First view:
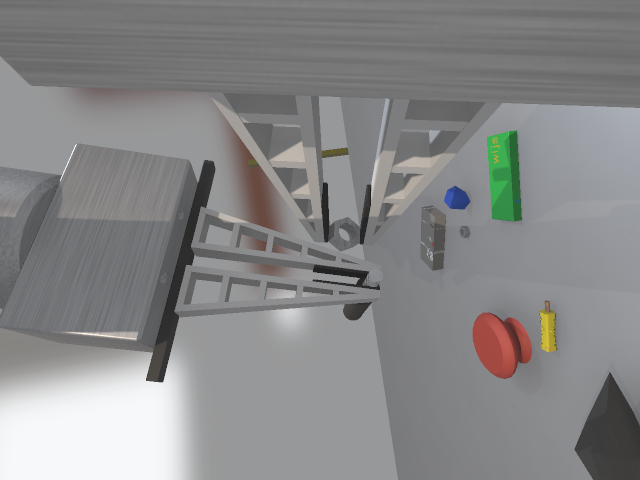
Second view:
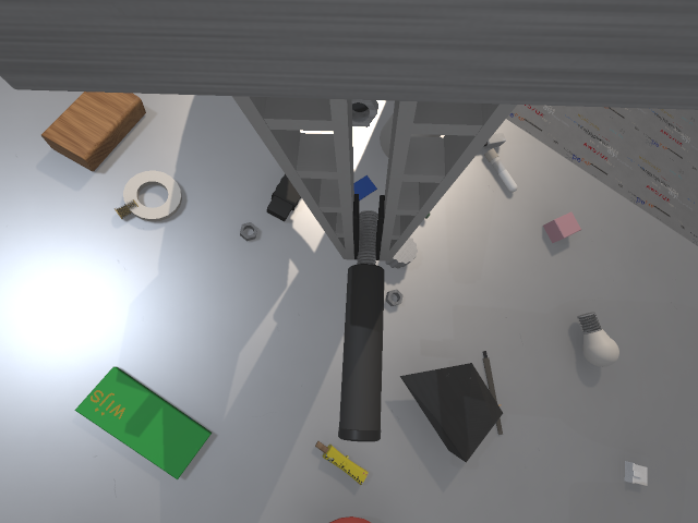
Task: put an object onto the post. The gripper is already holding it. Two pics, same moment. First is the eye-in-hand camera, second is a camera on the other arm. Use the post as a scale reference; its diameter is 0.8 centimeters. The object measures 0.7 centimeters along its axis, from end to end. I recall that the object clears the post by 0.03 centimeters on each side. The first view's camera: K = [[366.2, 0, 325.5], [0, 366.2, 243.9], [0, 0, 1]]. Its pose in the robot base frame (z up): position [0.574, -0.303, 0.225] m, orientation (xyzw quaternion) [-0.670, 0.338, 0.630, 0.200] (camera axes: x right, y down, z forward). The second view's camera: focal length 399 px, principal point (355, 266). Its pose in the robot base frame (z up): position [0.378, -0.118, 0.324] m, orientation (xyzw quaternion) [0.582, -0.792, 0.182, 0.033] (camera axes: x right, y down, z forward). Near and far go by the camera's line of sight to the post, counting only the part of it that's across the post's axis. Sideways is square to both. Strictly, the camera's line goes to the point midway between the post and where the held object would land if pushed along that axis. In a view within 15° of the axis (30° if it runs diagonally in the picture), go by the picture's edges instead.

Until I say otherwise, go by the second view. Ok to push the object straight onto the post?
Not yet. Tilt the object's rear end 18° nearer to the camera, pivoting on its leading end. Shift the object 0.58 cm to the right and 2.30 cm further from the camera. Then guide it straight on.
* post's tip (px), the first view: (376, 274)
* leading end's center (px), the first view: (341, 237)
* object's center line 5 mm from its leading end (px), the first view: (345, 233)
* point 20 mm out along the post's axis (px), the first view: (384, 262)
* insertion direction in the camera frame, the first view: [-0.08, 0.39, 0.92]
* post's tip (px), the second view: (368, 213)
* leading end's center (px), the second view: (358, 112)
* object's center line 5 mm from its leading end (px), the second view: (359, 105)
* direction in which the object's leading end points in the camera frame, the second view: [-0.07, 0.81, -0.58]
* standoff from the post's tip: 3.15 cm
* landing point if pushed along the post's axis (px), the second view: (354, 186)
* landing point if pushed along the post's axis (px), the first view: (334, 260)
